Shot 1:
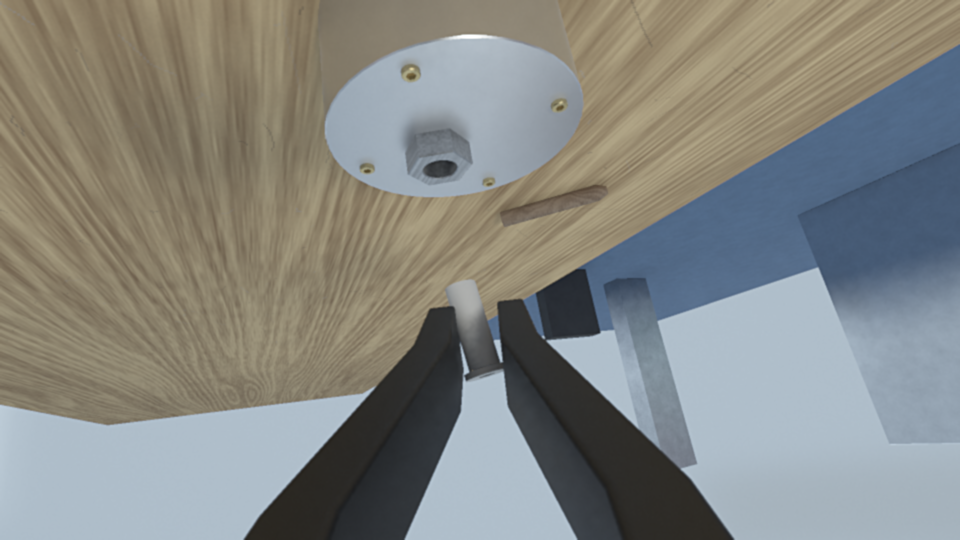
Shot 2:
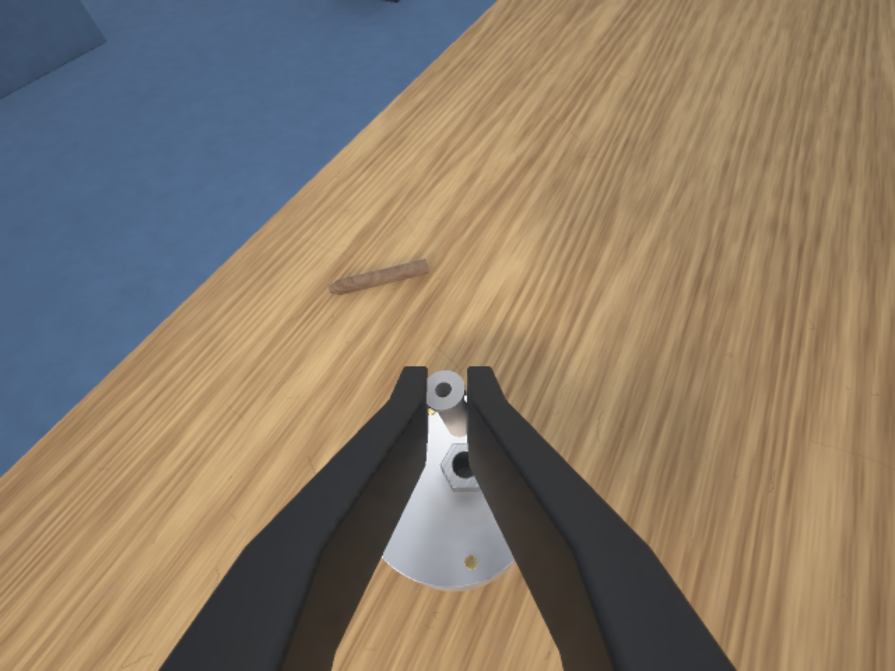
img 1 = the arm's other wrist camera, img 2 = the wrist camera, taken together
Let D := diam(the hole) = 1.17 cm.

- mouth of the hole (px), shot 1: [440, 169]
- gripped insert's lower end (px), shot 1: [460, 285]
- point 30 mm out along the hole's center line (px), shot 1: [452, 251]
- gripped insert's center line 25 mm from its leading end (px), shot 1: [483, 361]
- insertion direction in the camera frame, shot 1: [-0.16, -0.94, 0.30]
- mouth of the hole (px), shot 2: [465, 464]
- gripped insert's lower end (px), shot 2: [460, 424]
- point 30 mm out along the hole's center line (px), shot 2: [463, 441]
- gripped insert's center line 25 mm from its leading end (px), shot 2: [446, 395]
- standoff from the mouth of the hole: 40.9 mm
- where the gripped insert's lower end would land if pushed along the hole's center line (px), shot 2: [463, 457]
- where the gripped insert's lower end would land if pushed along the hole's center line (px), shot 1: [443, 173]
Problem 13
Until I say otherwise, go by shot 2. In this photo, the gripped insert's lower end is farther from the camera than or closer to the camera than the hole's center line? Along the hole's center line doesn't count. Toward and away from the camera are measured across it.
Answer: farther
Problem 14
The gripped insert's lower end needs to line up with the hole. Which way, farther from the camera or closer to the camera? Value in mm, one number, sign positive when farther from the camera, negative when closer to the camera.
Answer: -3.0
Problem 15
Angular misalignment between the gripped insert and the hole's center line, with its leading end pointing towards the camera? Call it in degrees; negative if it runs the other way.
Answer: 1
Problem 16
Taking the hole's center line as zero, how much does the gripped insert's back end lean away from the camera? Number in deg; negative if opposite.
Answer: 1
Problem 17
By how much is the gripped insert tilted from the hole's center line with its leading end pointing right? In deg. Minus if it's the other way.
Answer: 8
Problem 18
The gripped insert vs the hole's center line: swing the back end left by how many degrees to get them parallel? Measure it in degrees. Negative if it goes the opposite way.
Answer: -8
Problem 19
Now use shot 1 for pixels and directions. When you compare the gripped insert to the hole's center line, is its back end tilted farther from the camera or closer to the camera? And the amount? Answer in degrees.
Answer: 0°
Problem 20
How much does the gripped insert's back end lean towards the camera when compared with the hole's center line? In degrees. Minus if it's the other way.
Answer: 0
